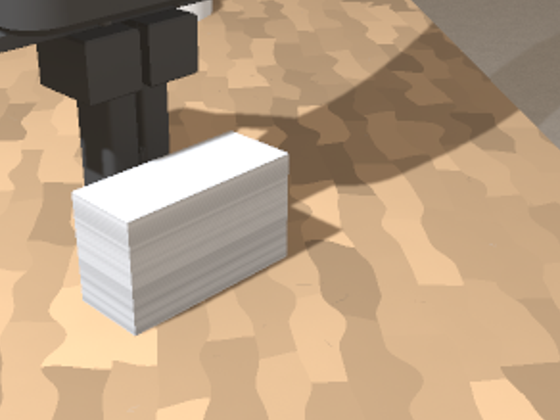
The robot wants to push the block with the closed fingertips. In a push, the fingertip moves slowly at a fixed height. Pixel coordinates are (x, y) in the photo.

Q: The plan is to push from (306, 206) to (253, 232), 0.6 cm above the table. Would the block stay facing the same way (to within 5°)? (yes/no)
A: yes
